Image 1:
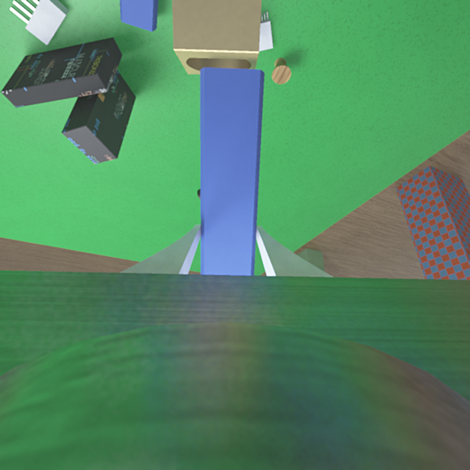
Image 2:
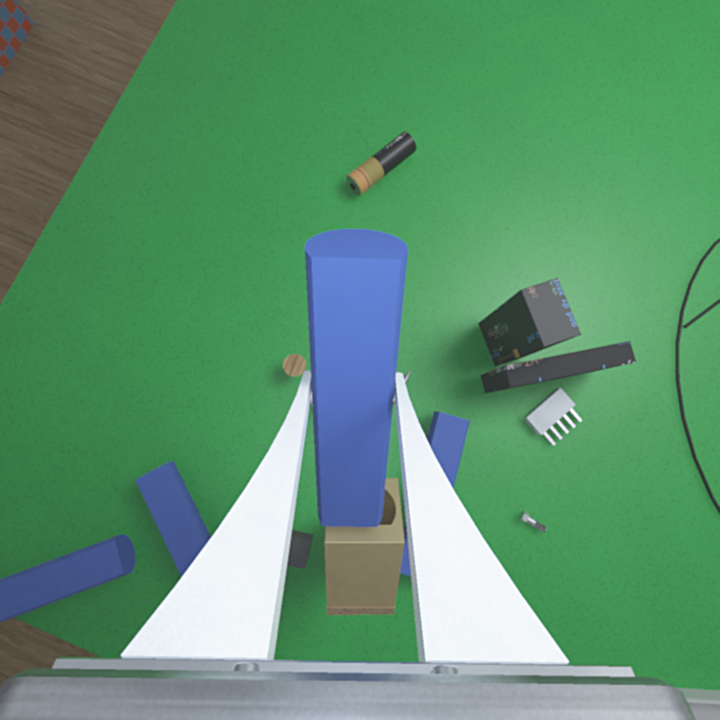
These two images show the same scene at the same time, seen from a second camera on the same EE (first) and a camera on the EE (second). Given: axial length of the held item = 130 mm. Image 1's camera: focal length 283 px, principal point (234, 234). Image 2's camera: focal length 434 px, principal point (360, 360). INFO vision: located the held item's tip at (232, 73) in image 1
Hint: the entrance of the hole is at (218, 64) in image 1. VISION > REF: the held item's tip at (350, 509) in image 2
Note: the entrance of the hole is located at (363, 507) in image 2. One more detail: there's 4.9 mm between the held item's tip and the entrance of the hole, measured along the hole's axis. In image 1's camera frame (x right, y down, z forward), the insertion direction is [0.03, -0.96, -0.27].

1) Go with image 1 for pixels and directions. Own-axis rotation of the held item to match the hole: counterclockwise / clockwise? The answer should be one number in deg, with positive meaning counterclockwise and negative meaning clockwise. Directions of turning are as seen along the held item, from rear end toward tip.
1
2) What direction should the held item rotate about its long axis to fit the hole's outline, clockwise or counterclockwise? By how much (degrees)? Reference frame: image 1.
Counterclockwise, 1°
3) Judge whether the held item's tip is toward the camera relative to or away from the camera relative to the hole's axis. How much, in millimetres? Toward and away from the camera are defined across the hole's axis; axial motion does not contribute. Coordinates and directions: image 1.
Toward, 5 mm
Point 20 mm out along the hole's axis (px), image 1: (218, 109)
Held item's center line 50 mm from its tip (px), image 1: (229, 179)
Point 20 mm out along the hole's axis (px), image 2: (365, 481)
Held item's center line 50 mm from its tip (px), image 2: (351, 435)
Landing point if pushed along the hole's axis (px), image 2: (349, 516)
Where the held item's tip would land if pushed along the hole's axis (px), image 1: (232, 62)
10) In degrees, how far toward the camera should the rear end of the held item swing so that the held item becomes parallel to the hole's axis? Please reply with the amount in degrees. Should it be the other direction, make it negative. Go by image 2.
1
